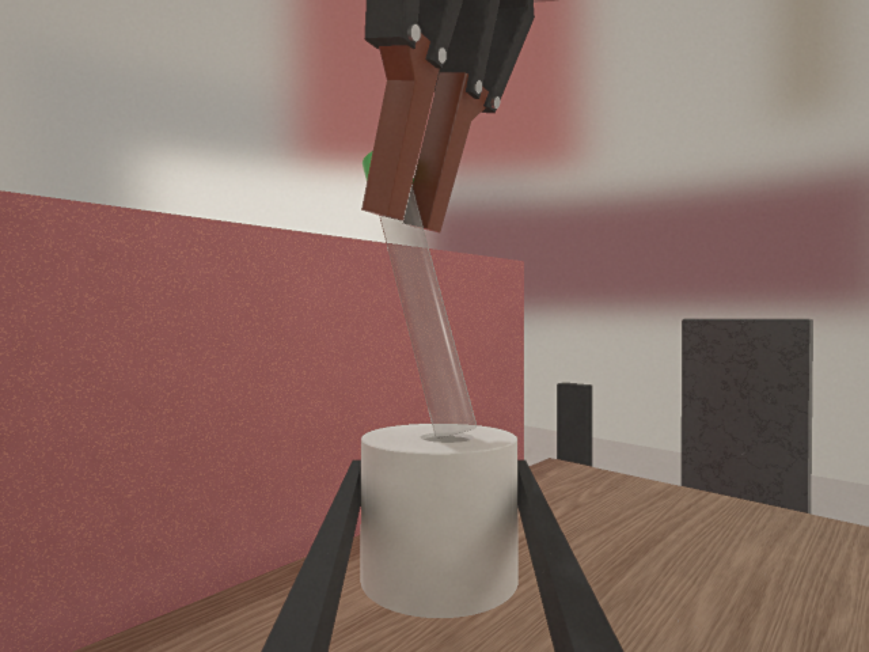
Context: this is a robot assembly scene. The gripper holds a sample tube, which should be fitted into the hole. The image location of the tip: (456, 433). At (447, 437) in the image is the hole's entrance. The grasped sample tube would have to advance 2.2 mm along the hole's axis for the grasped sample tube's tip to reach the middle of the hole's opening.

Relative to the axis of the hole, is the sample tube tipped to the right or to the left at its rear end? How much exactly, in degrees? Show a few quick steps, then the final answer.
Tip at (456, 433)
50 mm back along its center line: (421, 300)
If it were straight, that would be at (456, 292)
The difference has a component of 35.2 px to the left
At about 2.75 px/mm, that's 35.2 / 2.75 = 12.8 mm
Its rear end leans asin(12.8 / 50) = 15° that way, so its tip points to the right
Answer: 15° left
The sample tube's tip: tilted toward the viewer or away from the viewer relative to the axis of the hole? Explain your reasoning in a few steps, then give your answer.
If it were straight, the sample tube would be seen about 80° from end-on
It's seen about 89° from end-on
Its rear end leans 89 - 80 = 9° away from the viewer, so its tip points toward the viewer
Answer: toward
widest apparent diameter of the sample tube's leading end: 39 px
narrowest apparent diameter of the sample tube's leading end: 0 px
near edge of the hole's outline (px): (446, 441)
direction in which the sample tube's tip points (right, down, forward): [0.25, 0.95, -0.20]
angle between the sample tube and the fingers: 35°
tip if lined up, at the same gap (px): (447, 431)
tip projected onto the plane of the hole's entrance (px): (456, 440)
